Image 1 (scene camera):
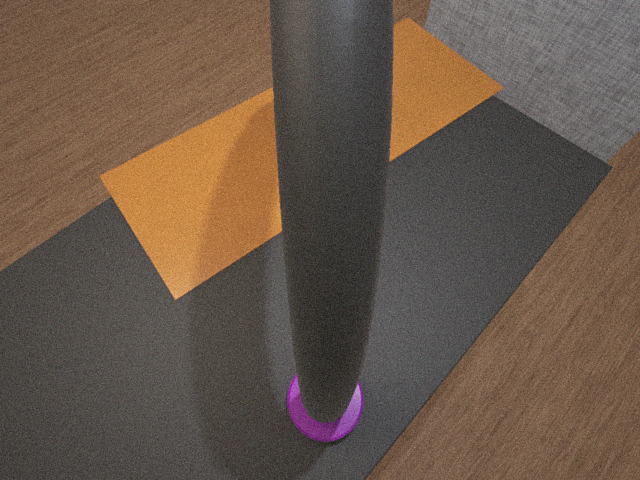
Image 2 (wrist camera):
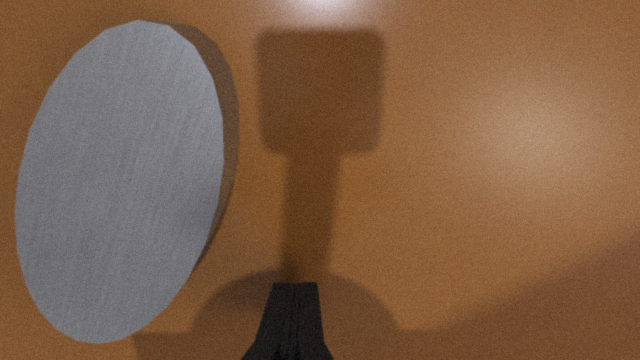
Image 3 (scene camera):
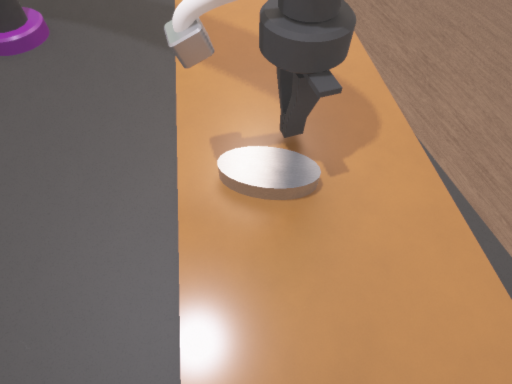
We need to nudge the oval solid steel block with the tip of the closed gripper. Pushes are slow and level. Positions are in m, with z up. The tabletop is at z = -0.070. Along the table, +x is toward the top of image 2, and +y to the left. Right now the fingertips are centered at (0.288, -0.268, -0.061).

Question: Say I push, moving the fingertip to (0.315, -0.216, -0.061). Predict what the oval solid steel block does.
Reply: It slides, and turns clockwise by about 30° (seen from above).
